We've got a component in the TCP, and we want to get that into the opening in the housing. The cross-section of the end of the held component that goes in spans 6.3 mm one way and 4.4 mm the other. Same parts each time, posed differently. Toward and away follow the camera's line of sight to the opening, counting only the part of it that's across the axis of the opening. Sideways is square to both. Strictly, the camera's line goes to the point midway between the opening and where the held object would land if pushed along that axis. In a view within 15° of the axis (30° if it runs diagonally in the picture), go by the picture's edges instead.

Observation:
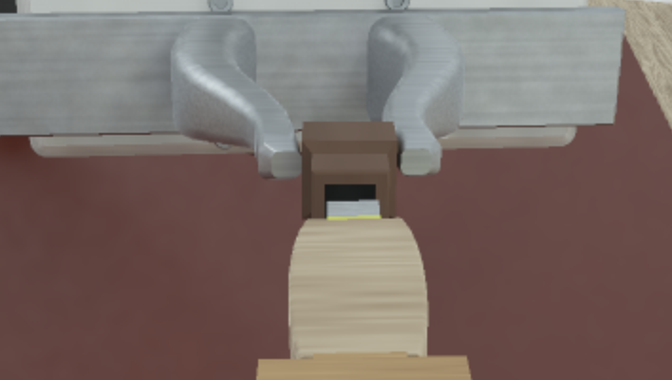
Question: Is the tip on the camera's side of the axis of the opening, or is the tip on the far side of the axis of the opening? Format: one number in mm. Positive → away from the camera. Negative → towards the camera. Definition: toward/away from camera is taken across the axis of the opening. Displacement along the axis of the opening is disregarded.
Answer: -1.7
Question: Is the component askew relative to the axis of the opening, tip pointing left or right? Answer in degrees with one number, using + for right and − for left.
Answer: 1
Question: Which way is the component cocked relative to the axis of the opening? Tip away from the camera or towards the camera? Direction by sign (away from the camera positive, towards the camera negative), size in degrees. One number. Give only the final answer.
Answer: -5

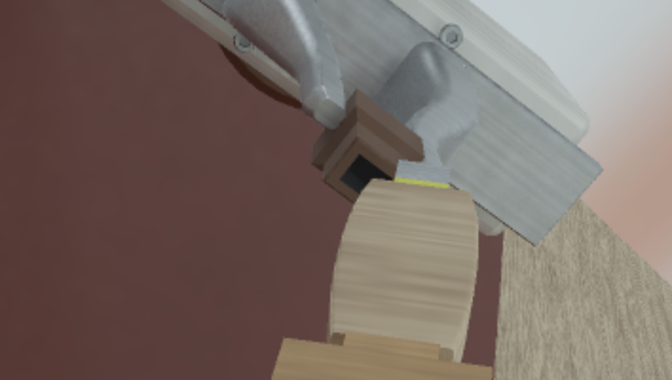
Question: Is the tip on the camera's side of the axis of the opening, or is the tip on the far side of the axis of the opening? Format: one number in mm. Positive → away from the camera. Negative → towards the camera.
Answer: -8.4
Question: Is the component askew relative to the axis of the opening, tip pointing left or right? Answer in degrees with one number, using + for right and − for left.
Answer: 7
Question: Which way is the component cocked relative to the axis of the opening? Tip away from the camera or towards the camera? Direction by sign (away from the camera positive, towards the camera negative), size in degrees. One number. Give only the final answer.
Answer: -9

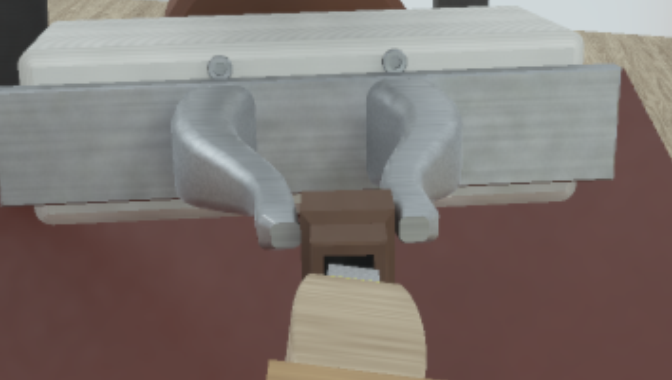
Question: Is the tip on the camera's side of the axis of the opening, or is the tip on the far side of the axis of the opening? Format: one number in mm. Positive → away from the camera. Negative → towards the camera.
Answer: -1.7
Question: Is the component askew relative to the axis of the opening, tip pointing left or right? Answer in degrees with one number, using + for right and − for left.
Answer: 0
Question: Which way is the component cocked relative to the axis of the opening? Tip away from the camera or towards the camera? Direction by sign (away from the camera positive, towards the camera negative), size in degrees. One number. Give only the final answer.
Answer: 1

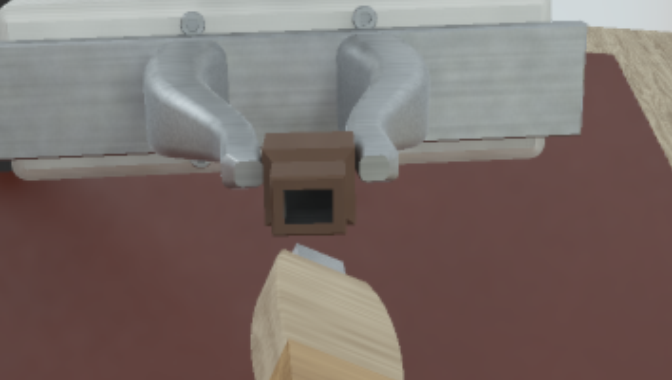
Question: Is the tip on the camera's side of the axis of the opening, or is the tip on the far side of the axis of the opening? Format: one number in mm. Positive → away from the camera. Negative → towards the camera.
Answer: 3.3
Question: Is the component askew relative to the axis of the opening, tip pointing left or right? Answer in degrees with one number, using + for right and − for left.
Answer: -3
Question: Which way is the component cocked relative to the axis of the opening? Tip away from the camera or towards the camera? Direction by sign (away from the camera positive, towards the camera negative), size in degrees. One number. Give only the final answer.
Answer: -1

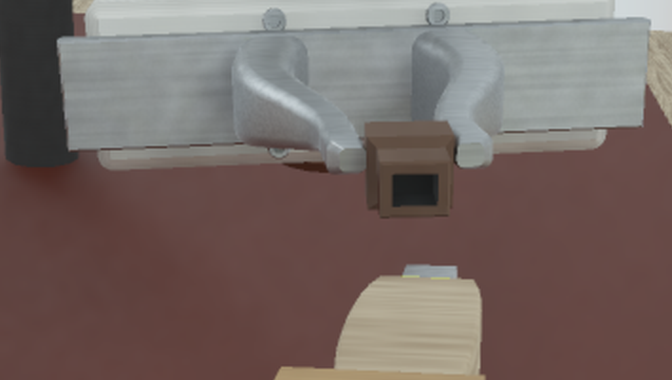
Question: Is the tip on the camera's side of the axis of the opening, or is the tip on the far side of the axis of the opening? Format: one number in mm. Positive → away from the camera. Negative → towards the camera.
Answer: 4.1
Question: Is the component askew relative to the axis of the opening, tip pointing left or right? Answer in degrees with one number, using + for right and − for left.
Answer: 9
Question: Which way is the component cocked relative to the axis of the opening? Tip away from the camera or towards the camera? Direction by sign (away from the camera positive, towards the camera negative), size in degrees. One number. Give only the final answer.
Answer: 3

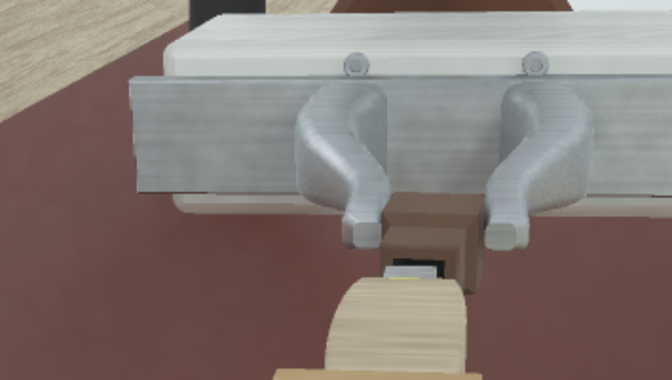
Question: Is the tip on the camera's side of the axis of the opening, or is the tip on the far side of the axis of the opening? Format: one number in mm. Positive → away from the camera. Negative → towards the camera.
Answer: -1.2
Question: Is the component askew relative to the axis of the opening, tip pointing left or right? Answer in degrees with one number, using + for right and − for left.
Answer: -4
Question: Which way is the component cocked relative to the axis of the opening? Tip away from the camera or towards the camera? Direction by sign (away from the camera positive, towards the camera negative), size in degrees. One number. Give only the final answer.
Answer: 2

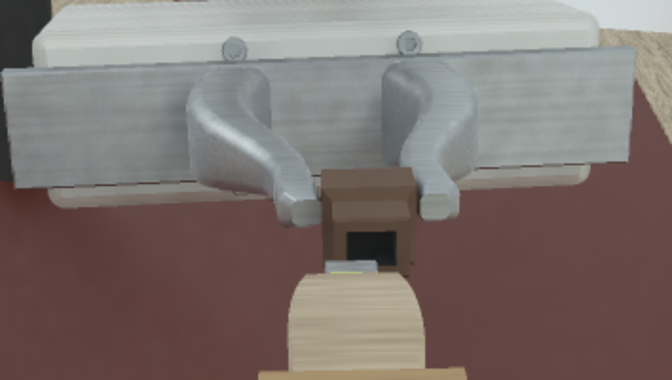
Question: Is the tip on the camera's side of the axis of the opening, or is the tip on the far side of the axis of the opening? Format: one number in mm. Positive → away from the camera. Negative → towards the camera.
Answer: 0.3
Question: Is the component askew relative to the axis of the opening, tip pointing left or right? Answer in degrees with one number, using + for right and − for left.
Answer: 0
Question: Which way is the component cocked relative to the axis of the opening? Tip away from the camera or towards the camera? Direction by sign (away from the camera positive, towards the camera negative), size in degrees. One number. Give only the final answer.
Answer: 0
